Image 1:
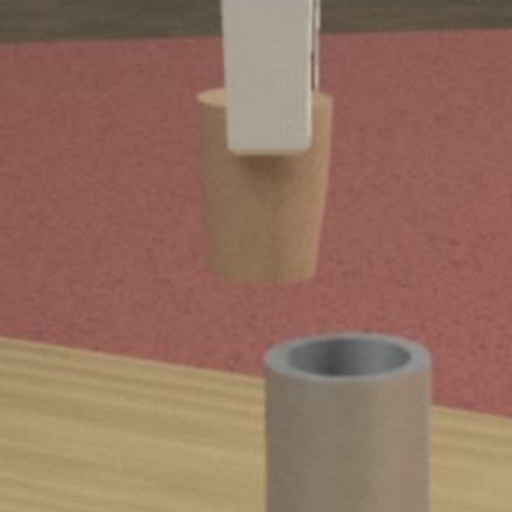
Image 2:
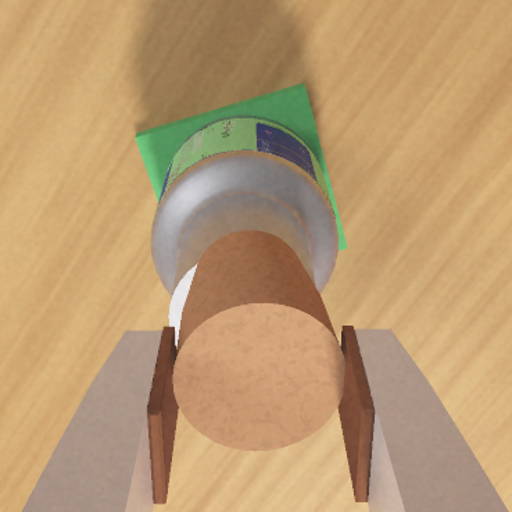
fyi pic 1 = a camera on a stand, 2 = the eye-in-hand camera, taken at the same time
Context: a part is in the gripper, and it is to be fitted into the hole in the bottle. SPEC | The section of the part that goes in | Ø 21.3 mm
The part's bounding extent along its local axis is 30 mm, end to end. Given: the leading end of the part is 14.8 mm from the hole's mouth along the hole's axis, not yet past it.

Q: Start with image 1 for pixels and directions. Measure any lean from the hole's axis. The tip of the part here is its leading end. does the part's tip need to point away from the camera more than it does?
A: yes
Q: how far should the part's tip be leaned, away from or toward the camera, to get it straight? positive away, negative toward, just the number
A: +2.4°
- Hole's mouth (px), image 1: (347, 357)
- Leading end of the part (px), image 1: (261, 272)
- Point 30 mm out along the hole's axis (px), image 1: (347, 186)
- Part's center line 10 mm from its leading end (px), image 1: (263, 214)
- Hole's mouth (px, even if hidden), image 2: (244, 319)
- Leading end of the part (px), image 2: (248, 281)
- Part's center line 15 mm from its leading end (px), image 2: (253, 325)
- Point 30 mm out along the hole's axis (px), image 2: (244, 408)
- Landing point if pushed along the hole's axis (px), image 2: (248, 246)
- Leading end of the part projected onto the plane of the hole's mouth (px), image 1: (262, 355)
